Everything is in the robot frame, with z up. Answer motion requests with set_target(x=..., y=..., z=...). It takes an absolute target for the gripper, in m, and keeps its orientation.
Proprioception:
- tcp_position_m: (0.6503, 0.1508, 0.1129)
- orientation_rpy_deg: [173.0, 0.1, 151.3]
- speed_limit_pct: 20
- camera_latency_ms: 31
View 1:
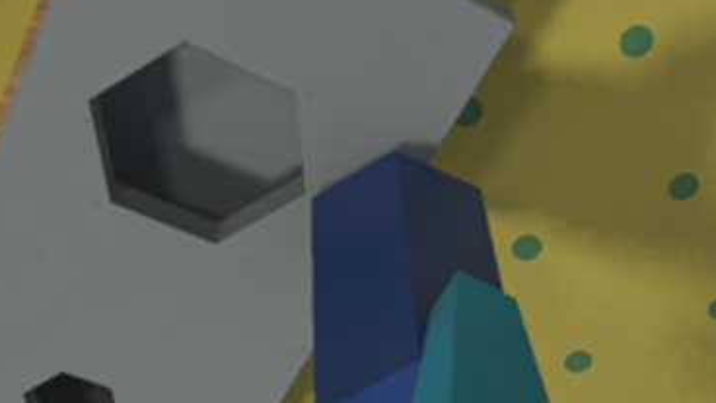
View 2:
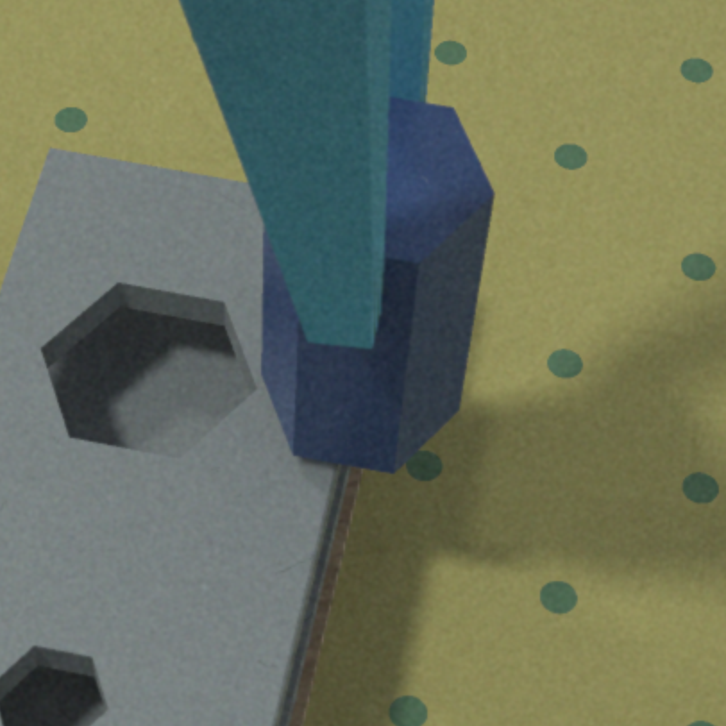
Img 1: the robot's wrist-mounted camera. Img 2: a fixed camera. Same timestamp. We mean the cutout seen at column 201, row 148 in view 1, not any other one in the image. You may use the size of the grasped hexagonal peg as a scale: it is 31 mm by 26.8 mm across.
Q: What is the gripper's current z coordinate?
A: 0.1129
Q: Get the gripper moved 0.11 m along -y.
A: set_target(x=0.6503, y=0.0408, z=0.1129)
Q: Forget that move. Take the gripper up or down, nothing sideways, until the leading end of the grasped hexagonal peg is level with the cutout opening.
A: set_target(x=0.6503, y=0.1508, z=0.1104)
